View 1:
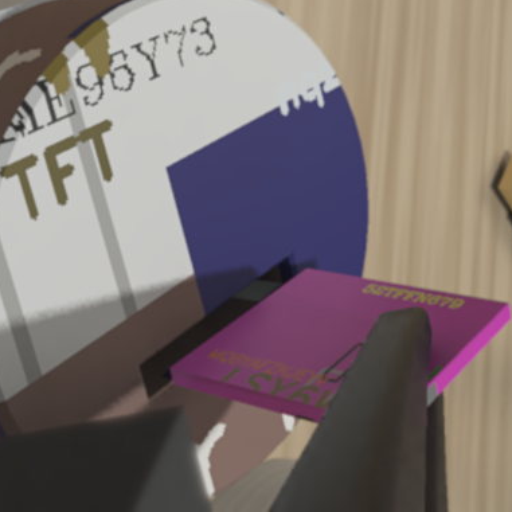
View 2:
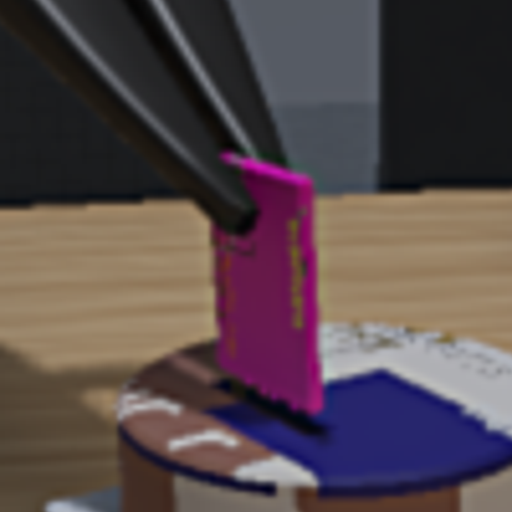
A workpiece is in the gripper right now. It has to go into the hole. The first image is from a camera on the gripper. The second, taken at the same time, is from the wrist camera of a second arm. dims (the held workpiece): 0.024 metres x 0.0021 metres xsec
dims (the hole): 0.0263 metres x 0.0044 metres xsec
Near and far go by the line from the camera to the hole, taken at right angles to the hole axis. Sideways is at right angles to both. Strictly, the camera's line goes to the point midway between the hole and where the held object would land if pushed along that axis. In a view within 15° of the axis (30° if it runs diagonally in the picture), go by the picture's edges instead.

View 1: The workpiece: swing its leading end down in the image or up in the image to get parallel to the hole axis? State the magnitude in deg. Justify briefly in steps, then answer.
Leading end at (244, 321)
30 mm back along its center line: (441, 364)
If it were straight, that would be at (443, 352)
The difference has a component of 11.8 px down in the image
At about 9.7 px/mm, that's 11.8 / 9.7 = 1.2 mm
Its back end leans asin(1.2 / 30) = 2° that way, so its leading end points up in the image
Final answer: down, 2°
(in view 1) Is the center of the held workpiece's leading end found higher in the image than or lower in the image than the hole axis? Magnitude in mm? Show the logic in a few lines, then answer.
Leading end at (244, 321), hole at (227, 322)
Gap along the axis ≈ 2.4 mm
Pushed straight in, it lands at (230, 319)
Its miss has a component of 3.2 px up in the image
Scale that way ≈ 8.44 px/mm
Offset = 3.2 / 8.44 = 0.4 mm
Final answer: higher, 0.4 mm
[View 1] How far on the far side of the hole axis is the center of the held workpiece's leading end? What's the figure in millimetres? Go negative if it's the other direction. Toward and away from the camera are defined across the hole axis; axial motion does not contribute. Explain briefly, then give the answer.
View 1: leading end at (244, 321), hole at (227, 322)
View 2: leading end at (269, 388), hole at (267, 403)
Let g be the gap along the axis, d the offset away from view 1's camera, and s the offset downward in view 1
s ≈ -0.4 mm
In view 1 it looks 2.1 mm out along the axis: 0.71 g + 0.7 d = 2.1
In view 2 it looks 2.0 mm out along the axis: 0.93 g - 0.35 d + 0.03 s = 2.0
Solving: g = 2.4 mm, d = 0.6 mm
Final answer: 0.6
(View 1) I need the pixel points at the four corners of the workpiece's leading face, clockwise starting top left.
(168, 367), (305, 268), (308, 282), (172, 383)
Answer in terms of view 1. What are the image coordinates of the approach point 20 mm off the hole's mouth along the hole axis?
(351, 341)
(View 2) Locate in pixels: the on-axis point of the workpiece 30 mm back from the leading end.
(257, 179)
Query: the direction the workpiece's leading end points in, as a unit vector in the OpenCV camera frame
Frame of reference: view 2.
[0.03, 0.93, 0.36]
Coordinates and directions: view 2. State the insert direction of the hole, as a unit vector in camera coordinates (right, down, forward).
[-0.01, 0.93, 0.36]
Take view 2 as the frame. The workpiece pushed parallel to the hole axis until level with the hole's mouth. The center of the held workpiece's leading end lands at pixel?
(269, 404)
